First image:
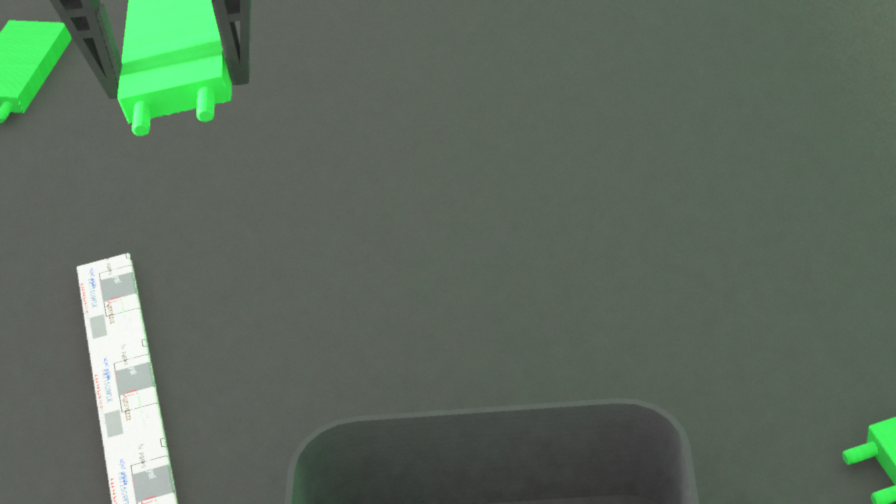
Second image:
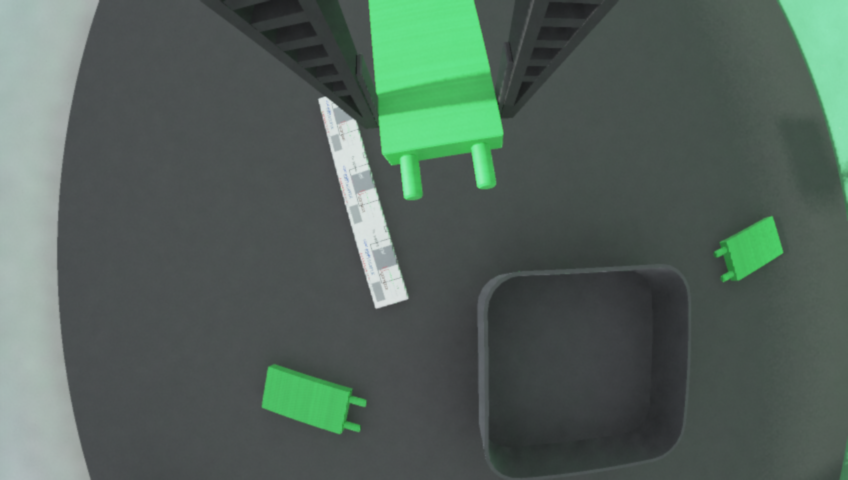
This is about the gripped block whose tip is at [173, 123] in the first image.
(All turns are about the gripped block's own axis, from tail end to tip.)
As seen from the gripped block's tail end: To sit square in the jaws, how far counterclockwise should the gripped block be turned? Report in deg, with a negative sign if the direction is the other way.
5
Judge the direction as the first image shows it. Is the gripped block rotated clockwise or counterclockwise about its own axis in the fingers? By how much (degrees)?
5 deg counterclockwise
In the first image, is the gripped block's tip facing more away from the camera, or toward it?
Toward
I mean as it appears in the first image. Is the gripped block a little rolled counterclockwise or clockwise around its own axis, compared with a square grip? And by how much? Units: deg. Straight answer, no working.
5 deg counterclockwise
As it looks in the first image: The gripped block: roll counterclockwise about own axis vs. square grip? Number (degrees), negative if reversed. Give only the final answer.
5
